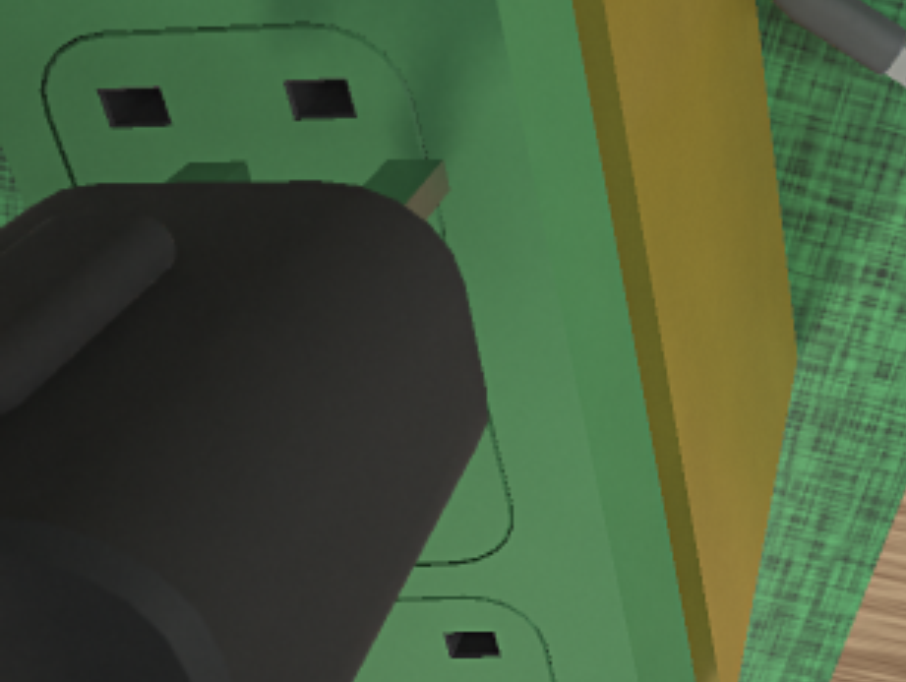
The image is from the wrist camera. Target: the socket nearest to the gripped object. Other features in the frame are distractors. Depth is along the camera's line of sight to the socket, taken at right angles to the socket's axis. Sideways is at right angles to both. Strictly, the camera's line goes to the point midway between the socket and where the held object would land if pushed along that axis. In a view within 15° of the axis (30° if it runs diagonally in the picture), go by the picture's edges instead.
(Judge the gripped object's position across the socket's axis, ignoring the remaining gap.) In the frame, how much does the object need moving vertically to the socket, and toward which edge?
13.1 mm, toward the top edge

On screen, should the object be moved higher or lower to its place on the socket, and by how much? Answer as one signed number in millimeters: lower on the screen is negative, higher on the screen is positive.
+13.1 mm

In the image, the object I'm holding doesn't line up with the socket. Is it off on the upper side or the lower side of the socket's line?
lower

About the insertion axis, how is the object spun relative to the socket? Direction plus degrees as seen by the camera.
CW 2°

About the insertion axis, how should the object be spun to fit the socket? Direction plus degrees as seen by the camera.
CCW 2°

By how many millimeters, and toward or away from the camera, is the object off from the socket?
7.1 mm toward the camera.
